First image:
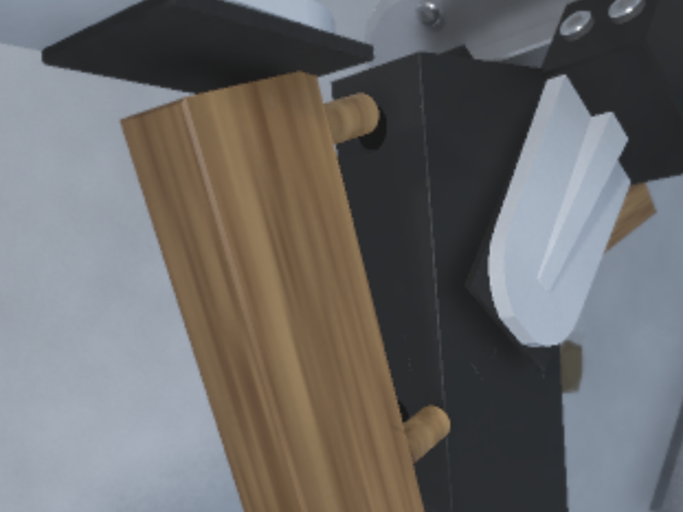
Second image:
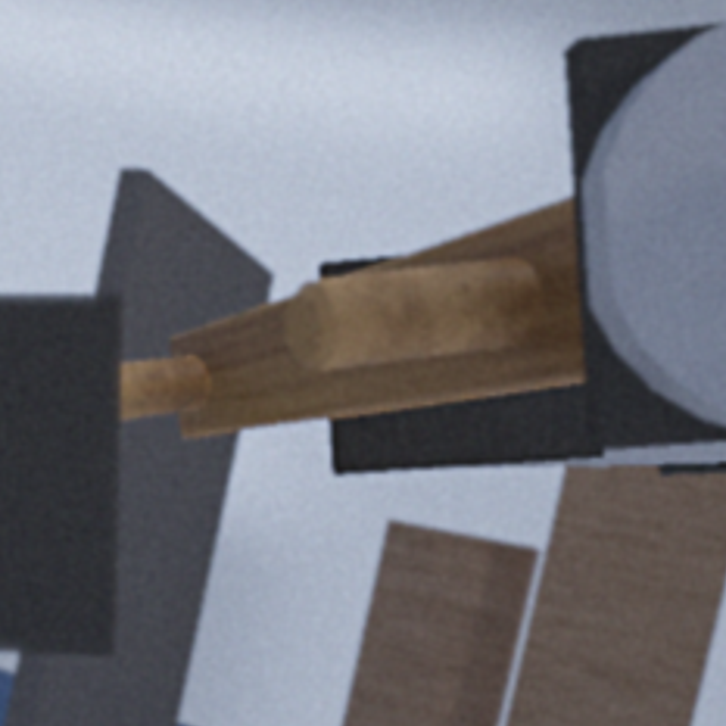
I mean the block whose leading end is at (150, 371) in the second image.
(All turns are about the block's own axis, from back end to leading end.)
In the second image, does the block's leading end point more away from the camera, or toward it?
toward
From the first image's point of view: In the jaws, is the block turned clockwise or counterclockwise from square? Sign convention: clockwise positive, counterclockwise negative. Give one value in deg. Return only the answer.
-1.9
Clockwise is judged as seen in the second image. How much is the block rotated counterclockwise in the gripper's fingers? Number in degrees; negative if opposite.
-1.9
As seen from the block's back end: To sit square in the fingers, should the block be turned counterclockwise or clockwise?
clockwise
